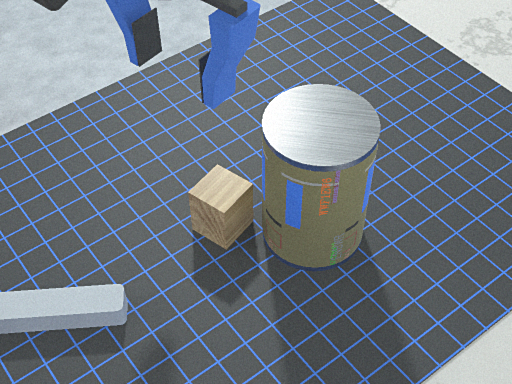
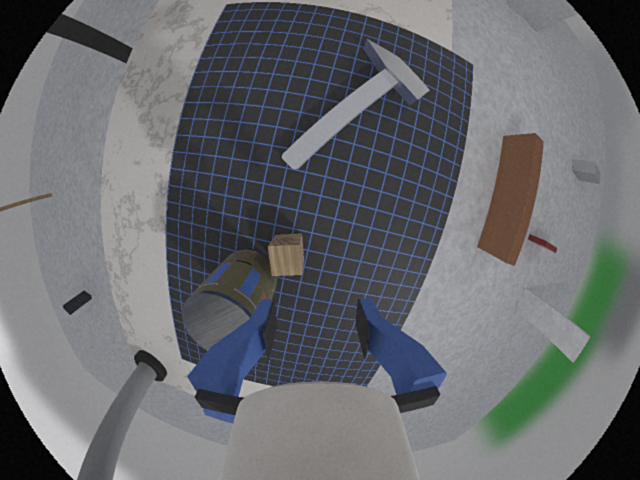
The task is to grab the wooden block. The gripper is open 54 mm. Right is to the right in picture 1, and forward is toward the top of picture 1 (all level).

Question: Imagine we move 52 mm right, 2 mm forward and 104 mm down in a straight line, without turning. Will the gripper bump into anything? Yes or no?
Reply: Yes
